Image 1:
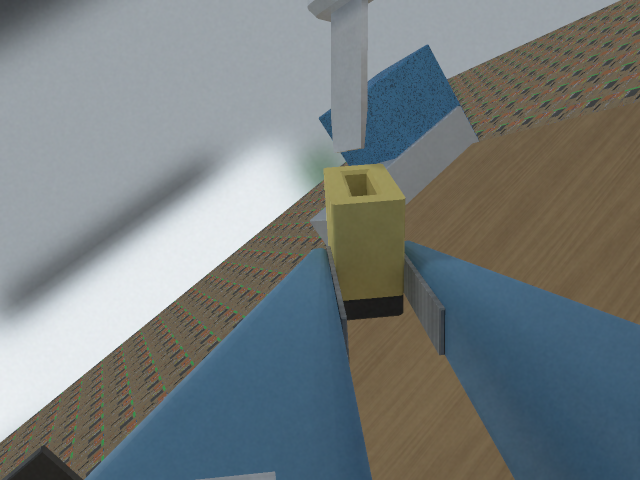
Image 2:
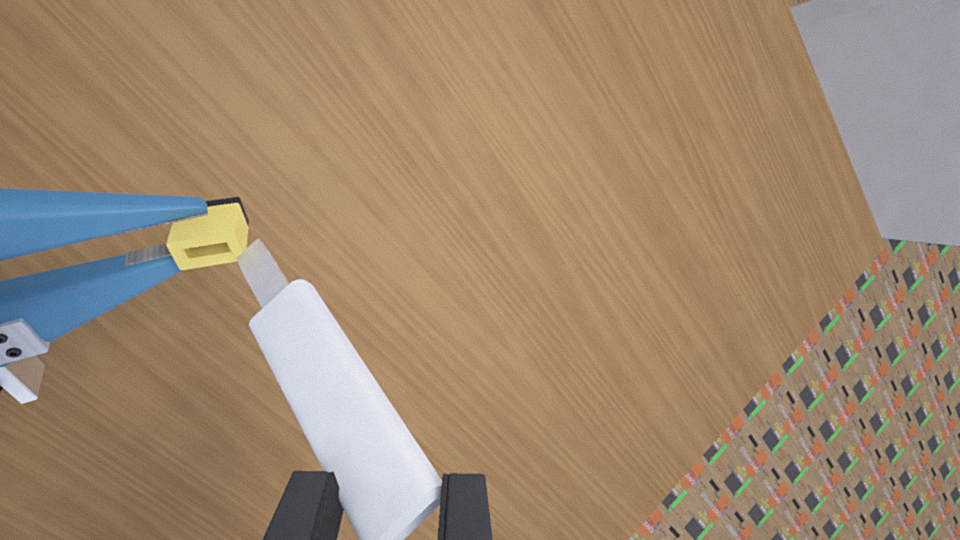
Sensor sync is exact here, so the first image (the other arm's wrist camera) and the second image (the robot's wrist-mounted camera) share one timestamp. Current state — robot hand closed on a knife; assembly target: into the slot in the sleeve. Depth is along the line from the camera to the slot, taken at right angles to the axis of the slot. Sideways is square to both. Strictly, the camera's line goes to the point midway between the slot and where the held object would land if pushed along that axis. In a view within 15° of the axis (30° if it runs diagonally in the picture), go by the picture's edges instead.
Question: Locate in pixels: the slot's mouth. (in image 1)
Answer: (360, 181)
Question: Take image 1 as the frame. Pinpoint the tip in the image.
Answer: (348, 150)
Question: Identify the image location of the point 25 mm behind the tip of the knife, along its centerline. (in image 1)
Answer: (348, 35)
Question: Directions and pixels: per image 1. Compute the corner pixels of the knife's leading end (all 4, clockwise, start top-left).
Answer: (333, 152), (361, 147), (364, 148), (336, 153)
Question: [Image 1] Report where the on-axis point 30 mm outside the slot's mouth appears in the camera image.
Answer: (355, 11)
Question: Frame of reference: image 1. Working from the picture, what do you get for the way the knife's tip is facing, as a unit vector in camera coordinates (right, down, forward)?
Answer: [0.00, 1.00, 0.09]
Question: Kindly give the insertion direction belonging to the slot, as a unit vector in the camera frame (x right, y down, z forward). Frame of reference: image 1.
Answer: [0.06, 0.90, 0.43]
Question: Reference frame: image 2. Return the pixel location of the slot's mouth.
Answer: (207, 251)
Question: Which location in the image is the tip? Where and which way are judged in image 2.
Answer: (248, 248)
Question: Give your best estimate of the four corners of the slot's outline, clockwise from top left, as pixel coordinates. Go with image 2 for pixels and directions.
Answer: (183, 250), (226, 243), (230, 253), (188, 260)
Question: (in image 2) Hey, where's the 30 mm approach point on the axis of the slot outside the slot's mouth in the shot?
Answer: (196, 309)
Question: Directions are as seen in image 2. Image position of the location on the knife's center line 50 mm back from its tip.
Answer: (301, 340)
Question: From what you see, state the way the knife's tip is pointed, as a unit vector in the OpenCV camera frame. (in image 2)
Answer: [-0.59, -0.61, 0.53]
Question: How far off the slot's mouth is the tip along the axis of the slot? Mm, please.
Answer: 2.7 mm
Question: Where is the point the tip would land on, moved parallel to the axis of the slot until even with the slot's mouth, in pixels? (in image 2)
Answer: (248, 244)
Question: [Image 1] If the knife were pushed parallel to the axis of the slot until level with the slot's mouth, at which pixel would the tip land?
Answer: (348, 162)
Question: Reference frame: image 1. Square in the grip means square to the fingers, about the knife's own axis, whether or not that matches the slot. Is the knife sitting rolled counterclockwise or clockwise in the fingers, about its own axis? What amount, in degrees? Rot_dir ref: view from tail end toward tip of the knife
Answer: counterclockwise, 25°
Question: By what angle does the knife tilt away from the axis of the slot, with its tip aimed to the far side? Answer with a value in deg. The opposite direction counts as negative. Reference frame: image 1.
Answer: -21
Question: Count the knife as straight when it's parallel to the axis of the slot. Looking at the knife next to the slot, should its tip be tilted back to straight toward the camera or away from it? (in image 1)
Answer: Its tip should be tilted back away from the camera.
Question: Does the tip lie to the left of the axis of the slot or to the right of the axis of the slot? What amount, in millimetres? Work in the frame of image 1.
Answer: left, 2.2 mm
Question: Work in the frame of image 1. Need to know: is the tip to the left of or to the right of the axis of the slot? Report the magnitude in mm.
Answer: left, 2.2 mm
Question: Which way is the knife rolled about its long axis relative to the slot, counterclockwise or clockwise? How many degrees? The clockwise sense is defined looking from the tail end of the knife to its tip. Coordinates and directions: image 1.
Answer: counterclockwise, 28°
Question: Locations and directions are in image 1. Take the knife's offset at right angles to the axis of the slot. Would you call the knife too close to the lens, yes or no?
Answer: No
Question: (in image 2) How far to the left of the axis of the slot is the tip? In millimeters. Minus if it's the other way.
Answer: -13.2
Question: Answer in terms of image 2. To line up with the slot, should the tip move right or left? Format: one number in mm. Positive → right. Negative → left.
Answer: -13.2
